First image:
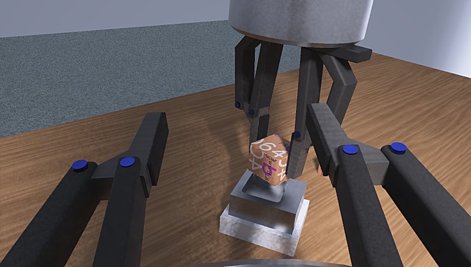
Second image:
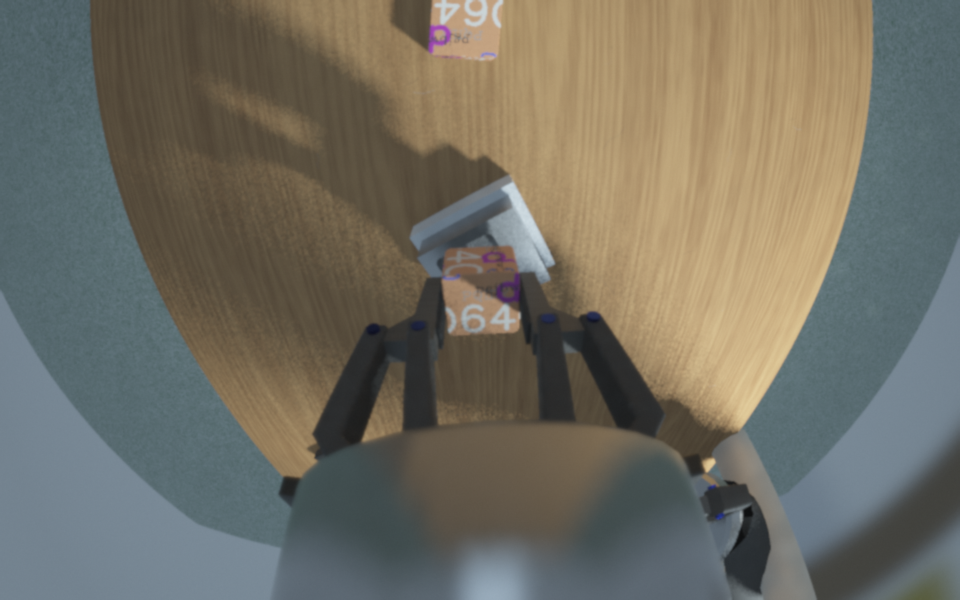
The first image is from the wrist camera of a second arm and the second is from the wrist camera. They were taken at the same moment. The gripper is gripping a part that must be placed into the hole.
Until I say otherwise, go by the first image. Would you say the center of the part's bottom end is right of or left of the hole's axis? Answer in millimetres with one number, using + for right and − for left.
3.9
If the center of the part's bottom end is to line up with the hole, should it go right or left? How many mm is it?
3.9 mm left
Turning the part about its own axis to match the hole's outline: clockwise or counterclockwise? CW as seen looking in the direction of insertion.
counterclockwise
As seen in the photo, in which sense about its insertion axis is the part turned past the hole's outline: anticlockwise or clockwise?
clockwise
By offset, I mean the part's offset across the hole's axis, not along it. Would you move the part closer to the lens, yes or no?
Yes
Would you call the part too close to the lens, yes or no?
No
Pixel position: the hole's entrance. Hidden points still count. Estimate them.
[265, 186]
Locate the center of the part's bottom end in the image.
[272, 171]
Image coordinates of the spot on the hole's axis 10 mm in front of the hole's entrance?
[266, 175]
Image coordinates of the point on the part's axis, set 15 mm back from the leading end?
[275, 153]
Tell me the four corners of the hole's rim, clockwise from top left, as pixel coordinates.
[253, 172], [288, 181], [279, 203], [240, 191]
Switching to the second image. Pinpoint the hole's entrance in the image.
[477, 271]
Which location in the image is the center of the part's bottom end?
[480, 276]
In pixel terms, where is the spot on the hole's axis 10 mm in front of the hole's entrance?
[478, 283]
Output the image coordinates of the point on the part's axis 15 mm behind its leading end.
[481, 296]
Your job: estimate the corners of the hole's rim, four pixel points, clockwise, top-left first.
[433, 261], [490, 231], [519, 281], [466, 306]
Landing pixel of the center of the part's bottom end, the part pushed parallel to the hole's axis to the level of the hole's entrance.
[480, 262]
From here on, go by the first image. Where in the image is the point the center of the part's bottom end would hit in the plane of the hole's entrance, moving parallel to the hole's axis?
[270, 185]
